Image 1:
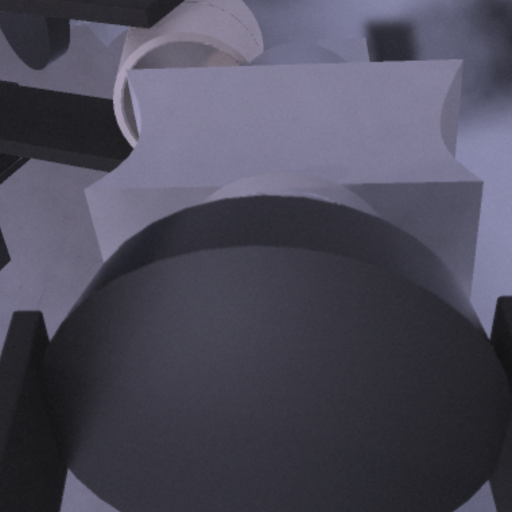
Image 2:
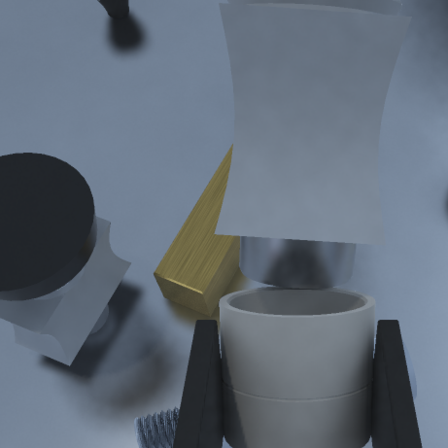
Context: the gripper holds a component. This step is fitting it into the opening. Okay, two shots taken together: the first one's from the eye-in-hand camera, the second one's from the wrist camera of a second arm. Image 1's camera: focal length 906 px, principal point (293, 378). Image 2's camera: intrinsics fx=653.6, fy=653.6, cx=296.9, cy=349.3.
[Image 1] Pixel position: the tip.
(299, 101)

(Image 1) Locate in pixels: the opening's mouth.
(189, 107)

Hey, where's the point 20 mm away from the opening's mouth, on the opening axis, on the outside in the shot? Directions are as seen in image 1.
(184, 167)

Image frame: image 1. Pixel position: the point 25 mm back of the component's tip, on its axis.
(292, 188)

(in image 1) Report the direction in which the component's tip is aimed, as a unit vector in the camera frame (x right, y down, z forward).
[0.05, -0.73, 0.68]

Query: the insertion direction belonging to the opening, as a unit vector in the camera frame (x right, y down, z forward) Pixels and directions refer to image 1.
[-0.04, -0.68, 0.73]

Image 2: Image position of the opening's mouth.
(297, 299)

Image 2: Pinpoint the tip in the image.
(296, 273)

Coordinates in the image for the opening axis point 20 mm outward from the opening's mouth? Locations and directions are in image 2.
(297, 175)

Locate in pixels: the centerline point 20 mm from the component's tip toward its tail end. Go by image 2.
(303, 166)

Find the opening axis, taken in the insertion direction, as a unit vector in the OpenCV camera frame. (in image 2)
[0.00, 0.96, 0.28]

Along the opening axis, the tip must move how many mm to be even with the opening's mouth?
1.3 mm

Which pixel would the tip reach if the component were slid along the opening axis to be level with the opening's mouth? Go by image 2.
(296, 280)

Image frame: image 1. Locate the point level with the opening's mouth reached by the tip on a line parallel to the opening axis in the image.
(299, 98)

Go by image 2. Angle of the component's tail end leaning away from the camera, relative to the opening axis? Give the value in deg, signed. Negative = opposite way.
-5

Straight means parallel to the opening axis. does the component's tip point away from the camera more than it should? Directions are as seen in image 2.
yes

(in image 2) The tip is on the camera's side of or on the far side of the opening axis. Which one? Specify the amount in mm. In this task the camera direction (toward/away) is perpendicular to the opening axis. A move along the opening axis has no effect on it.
18.8 mm to the far side

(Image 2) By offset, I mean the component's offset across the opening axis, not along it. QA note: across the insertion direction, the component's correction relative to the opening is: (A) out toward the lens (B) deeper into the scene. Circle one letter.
A

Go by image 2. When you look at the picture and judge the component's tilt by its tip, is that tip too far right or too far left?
The tip is too far left.

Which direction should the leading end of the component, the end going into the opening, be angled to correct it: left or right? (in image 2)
right
